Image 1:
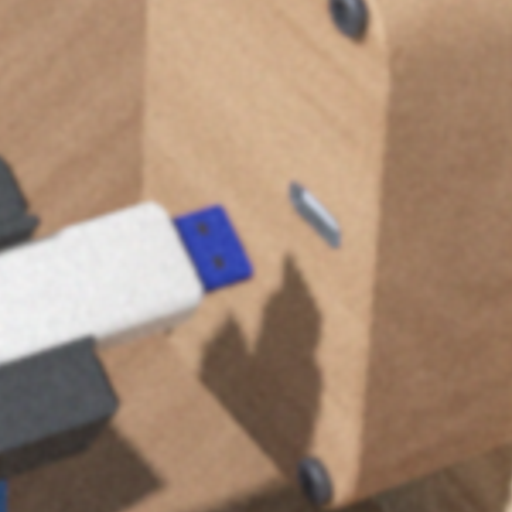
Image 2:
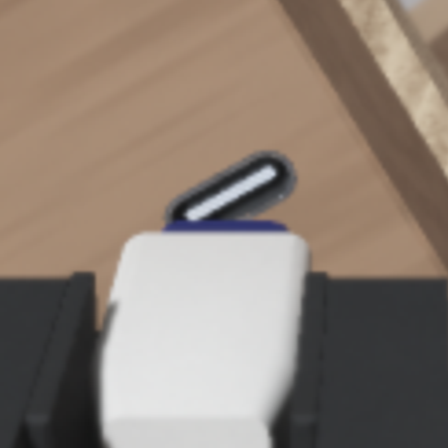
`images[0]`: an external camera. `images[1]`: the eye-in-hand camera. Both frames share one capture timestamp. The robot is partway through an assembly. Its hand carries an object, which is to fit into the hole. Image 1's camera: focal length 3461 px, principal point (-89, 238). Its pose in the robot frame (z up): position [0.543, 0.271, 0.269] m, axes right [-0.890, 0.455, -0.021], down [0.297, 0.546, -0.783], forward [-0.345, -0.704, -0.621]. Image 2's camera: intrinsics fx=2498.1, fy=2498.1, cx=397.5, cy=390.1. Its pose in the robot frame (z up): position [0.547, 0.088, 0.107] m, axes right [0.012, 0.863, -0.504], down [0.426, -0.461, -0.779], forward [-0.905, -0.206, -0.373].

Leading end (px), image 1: (236, 241)
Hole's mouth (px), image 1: (314, 214)
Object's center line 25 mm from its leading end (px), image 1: (7, 315)
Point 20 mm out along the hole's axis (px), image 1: (136, 276)
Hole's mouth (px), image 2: (230, 198)
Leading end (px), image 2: (226, 238)
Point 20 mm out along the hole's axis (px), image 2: (213, 318)
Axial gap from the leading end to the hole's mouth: 9.3 mm
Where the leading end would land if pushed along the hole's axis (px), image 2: (233, 186)
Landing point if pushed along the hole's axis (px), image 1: (318, 212)
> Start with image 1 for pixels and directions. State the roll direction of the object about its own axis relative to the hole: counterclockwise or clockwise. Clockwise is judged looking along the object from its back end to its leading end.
Clockwise
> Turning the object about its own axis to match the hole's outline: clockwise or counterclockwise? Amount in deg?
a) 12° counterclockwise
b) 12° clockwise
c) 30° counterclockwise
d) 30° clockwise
c
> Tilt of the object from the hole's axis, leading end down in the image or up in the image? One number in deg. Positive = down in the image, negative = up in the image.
1
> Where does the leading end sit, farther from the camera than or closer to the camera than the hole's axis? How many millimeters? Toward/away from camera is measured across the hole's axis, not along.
Closer, 0.9 mm
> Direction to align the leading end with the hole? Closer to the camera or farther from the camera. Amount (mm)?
Farther, 0.9 mm
